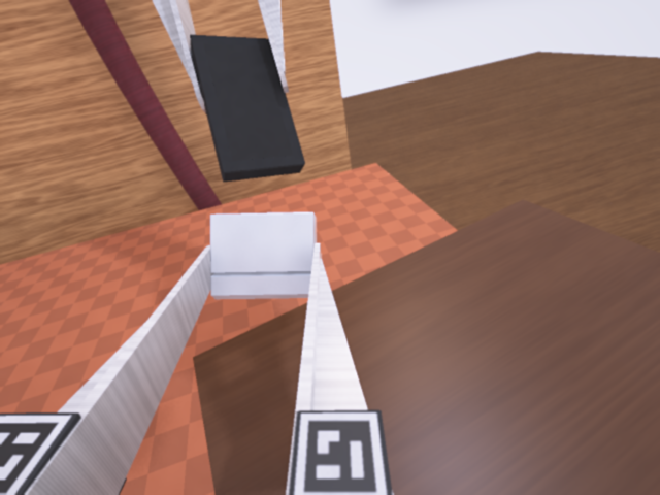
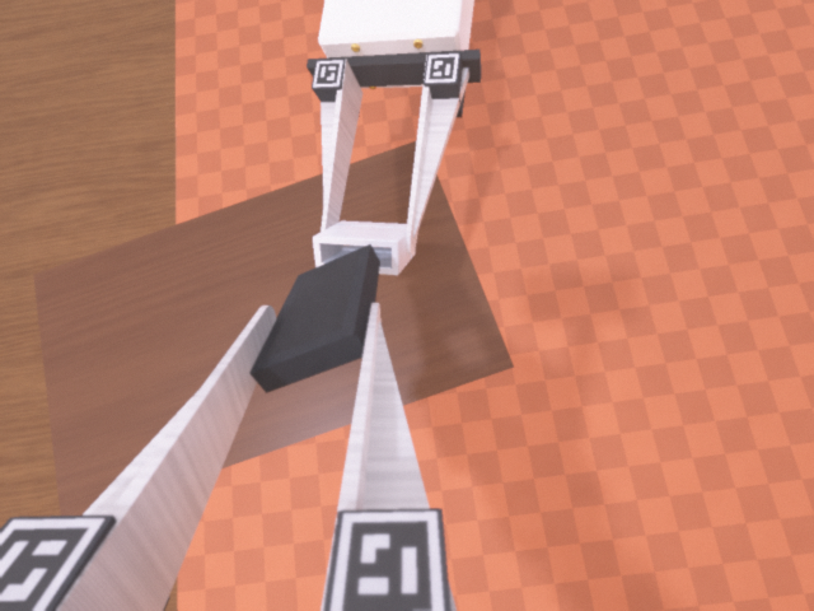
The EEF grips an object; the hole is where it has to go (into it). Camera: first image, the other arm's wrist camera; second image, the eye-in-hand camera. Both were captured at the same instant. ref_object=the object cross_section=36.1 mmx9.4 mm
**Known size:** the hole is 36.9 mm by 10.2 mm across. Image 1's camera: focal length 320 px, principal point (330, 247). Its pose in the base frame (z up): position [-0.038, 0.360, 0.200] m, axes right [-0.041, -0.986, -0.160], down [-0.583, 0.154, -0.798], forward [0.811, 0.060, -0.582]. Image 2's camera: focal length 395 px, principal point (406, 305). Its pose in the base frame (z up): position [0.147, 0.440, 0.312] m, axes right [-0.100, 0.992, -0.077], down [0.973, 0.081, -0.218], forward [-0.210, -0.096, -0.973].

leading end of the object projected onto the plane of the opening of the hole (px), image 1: (265, 215)
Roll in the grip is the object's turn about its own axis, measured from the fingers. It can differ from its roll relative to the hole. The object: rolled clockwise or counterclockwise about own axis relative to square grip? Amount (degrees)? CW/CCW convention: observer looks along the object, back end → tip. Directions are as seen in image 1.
counterclockwise, 23°
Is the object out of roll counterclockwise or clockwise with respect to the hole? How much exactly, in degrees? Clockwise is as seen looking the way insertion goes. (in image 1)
counterclockwise, 23°
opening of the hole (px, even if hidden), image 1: (265, 215)
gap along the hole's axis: 18.9 mm
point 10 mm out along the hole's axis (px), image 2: (347, 262)
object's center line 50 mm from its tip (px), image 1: (239, 74)
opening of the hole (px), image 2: (355, 255)
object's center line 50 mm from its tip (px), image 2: (318, 333)
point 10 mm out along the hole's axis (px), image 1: (265, 193)
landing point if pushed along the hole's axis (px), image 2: (354, 255)
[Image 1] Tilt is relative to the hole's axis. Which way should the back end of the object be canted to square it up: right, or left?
It should be canted right.
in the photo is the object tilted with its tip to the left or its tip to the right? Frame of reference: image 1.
right
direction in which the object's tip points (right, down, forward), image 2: [-0.01, -0.51, 0.86]
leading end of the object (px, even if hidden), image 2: (339, 268)
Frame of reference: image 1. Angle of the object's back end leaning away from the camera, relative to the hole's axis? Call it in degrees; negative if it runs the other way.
+10
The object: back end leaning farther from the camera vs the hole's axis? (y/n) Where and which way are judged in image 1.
yes
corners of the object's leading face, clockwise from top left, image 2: (299, 275), (370, 244), (379, 261), (309, 290)
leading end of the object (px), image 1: (265, 173)
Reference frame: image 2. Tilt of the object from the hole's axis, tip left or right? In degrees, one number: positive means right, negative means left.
-15
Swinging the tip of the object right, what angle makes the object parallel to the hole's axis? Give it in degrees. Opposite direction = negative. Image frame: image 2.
+15
